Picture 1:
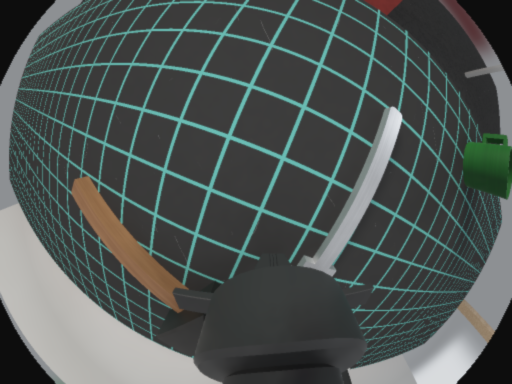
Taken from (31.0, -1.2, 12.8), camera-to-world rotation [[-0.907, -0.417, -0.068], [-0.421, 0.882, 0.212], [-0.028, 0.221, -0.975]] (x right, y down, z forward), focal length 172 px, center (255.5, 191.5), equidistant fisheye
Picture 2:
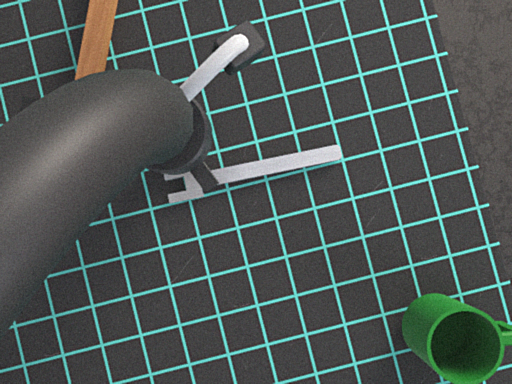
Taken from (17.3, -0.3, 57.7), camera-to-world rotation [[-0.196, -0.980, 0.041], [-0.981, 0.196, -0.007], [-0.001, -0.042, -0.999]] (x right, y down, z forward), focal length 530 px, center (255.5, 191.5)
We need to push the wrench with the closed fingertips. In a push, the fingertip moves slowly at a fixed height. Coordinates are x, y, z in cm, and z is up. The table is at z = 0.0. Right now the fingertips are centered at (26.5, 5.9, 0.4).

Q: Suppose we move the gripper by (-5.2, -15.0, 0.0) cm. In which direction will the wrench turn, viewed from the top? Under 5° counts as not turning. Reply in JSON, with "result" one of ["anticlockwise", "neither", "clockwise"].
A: {"result": "clockwise"}
